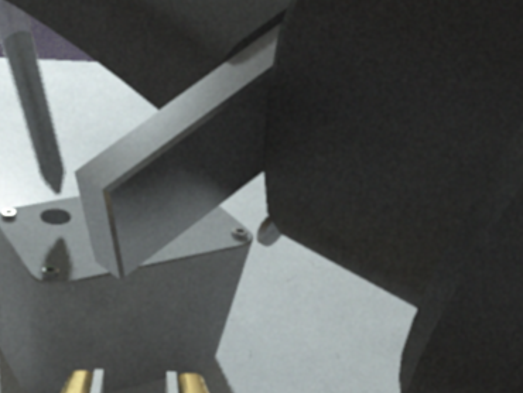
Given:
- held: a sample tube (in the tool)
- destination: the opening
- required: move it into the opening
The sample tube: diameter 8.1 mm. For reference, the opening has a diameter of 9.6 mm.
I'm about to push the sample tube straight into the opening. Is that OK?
Not yet. Tilt the sample tube's top 15° right and 12° away from the camera, pivoting on its tip. Then guide it straight in.
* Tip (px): [58, 193]
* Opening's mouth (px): [55, 216]
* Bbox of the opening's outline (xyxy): [40, 209, 70, 224]
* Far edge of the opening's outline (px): [56, 209]
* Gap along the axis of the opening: 7.9 mm
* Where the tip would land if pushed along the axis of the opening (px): [57, 217]
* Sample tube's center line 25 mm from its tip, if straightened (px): [63, 108]
